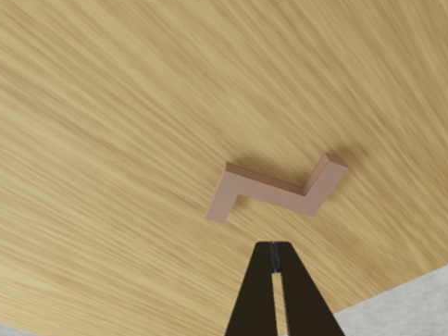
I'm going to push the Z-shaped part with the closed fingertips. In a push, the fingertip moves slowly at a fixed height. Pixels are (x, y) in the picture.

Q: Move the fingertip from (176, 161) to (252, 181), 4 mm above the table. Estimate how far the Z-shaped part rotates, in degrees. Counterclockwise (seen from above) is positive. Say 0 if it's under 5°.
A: 0
